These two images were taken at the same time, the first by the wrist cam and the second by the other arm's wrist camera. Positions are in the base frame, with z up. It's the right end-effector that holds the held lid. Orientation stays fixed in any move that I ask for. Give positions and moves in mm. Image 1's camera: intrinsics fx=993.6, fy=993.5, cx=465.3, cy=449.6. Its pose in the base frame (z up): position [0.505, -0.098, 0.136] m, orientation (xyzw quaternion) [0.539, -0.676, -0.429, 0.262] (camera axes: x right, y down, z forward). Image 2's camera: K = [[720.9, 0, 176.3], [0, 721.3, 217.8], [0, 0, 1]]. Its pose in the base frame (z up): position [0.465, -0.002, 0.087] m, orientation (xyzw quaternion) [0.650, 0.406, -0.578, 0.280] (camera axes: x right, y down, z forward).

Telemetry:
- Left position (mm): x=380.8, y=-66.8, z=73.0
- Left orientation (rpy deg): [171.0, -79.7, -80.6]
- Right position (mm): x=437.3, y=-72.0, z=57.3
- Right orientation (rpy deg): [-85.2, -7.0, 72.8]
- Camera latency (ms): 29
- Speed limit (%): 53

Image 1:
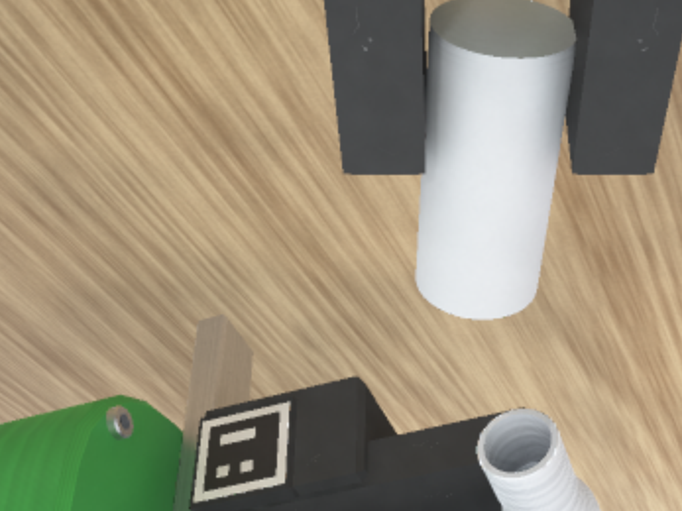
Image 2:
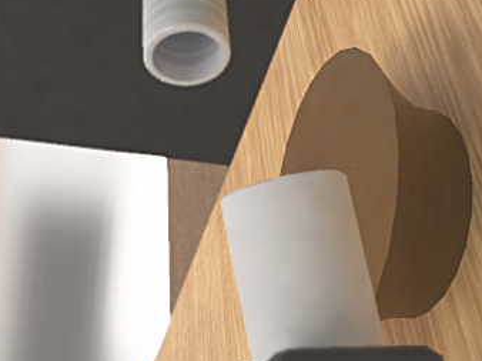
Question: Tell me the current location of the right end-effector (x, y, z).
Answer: x=437.3, y=-72.0, z=57.3

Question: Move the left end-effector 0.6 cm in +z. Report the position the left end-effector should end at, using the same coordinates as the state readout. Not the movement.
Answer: x=380.8, y=-66.8, z=79.0

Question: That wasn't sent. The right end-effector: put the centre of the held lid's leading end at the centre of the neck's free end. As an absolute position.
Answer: x=418.3, y=-73.1, z=67.8
